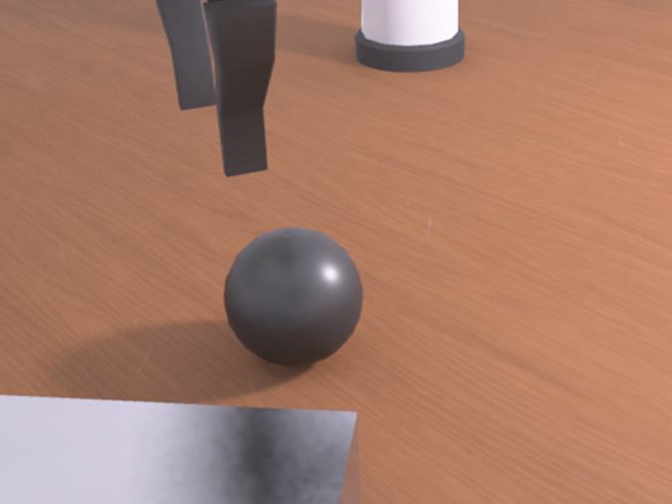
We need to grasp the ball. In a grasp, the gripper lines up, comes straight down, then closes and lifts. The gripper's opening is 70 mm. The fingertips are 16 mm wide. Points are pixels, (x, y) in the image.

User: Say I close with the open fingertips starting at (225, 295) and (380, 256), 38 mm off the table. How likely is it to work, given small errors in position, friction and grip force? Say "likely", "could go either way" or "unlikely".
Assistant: could go either way
